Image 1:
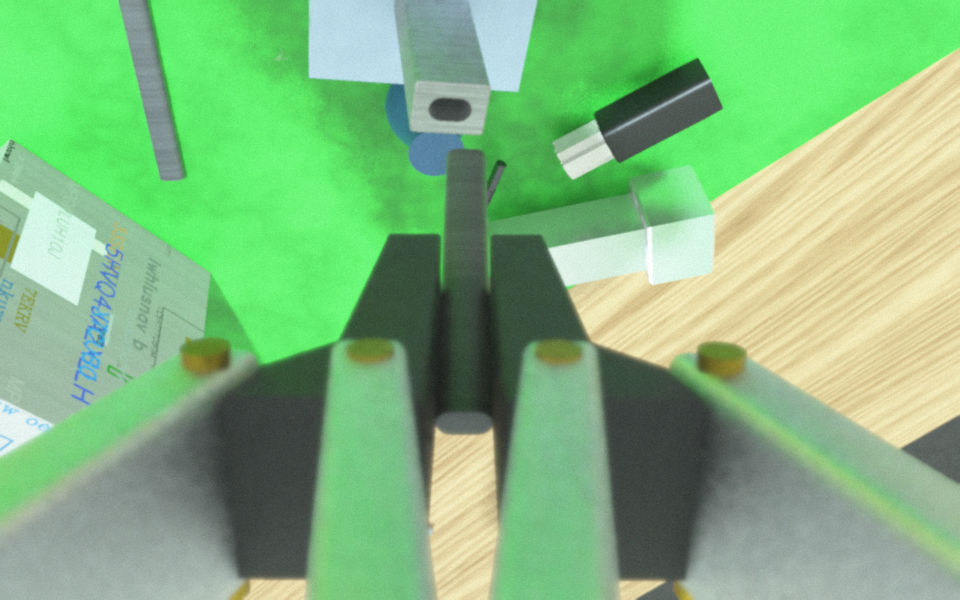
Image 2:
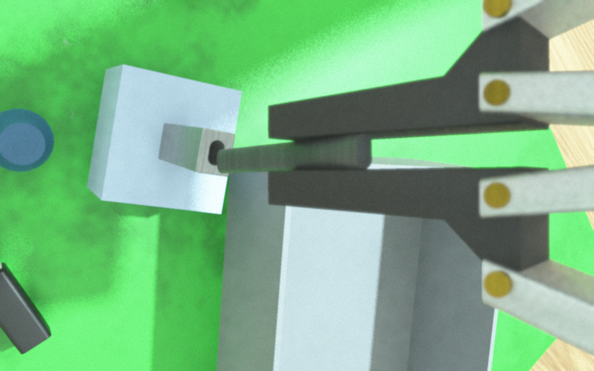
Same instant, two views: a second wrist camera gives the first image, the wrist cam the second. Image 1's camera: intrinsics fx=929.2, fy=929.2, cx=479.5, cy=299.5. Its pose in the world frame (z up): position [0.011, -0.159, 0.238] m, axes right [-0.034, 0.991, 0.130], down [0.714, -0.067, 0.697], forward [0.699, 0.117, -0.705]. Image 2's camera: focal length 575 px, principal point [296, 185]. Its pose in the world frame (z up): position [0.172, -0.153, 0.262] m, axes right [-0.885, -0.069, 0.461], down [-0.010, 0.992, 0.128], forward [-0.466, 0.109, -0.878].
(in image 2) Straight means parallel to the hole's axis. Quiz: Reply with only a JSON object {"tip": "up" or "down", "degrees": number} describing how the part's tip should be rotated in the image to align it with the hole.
{"tip": "up", "degrees": 8}
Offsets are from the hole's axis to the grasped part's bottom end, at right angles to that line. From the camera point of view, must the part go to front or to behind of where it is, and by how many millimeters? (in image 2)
To behind, 1.9 mm
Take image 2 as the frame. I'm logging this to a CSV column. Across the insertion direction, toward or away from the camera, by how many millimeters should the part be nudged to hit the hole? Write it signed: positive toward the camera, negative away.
-1.9
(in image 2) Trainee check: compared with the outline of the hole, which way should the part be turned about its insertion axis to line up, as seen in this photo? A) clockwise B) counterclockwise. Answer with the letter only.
A
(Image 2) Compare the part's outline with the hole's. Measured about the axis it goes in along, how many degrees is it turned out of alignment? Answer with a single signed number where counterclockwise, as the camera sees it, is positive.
+8 degrees
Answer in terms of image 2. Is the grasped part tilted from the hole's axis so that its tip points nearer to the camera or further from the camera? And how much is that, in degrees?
4° nearer
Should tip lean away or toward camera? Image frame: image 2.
away
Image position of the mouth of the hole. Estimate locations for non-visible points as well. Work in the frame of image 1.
[450, 109]
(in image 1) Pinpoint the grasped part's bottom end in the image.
[466, 158]
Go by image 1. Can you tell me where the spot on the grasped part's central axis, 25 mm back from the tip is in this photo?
[465, 238]
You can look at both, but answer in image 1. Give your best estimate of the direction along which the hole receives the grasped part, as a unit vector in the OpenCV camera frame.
[-0.13, -0.70, 0.71]
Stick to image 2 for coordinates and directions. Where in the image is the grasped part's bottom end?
[223, 161]
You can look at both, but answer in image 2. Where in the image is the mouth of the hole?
[216, 153]
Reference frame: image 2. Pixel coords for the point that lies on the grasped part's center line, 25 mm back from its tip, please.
[264, 158]
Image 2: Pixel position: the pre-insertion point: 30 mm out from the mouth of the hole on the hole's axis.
[253, 161]
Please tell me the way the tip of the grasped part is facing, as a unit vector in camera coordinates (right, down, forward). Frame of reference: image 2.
[-0.54, 0.00, 0.84]
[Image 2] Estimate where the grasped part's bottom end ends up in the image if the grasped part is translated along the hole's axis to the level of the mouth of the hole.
[209, 157]
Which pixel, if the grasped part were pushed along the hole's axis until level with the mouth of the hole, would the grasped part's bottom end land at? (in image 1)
[458, 119]
